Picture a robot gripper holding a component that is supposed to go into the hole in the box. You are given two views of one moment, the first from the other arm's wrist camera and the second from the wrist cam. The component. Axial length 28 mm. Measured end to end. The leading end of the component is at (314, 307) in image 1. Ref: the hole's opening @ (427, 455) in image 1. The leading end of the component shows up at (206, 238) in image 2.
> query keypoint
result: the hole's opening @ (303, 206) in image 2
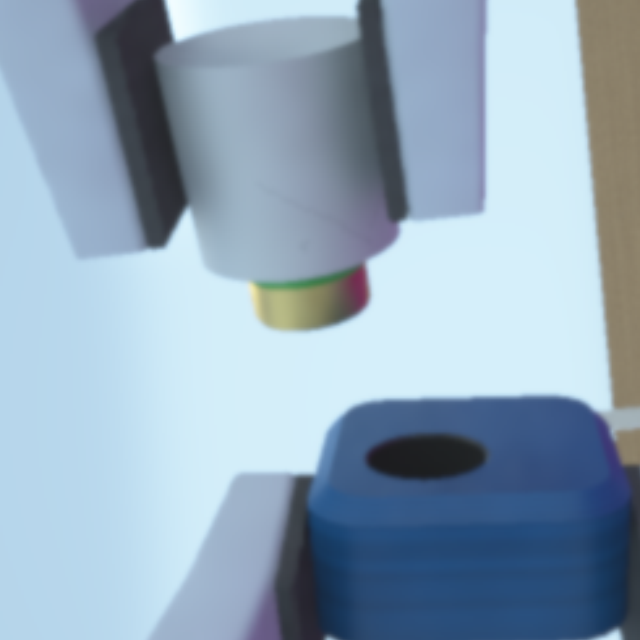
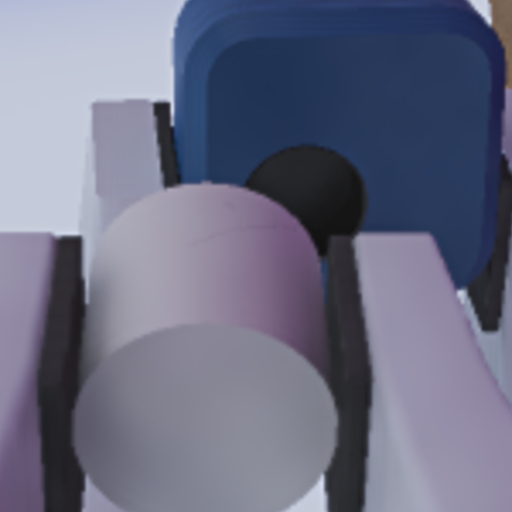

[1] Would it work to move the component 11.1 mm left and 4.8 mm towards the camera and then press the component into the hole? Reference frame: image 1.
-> No. That move goes the wrong way. Tilt the component's back end 6° right and 8° away from the camera, pivoting on its tip. Move the component 11.1 mm right and 4.8 mm towards the camera. Then guide it straight in.
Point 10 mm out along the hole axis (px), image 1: (423, 366)
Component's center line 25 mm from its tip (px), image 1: (269, 68)
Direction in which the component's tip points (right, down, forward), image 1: [0.10, 0.87, 0.48]
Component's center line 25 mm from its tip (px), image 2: (205, 409)
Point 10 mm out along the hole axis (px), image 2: (318, 246)
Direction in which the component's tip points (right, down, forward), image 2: [-0.02, -0.49, 0.87]
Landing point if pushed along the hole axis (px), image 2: (192, 175)
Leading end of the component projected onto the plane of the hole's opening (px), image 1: (323, 444)

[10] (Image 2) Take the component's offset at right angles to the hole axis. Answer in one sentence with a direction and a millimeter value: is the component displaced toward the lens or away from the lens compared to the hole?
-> It is displaced 6.8 mm toward the lens.
